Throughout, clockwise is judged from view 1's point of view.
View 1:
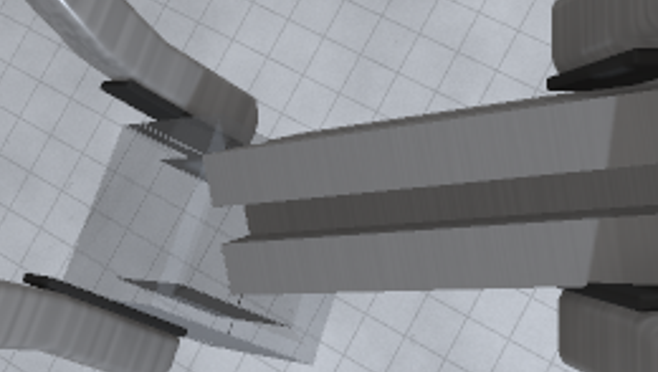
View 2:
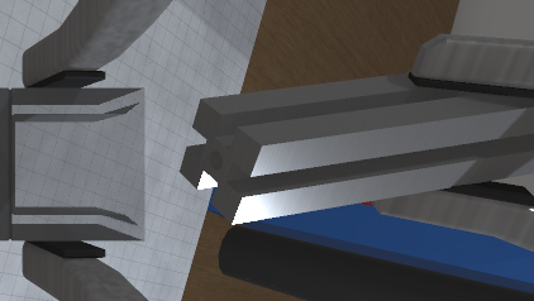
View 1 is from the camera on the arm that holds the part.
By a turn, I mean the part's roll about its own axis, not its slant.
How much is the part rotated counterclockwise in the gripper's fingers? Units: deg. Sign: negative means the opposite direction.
+10
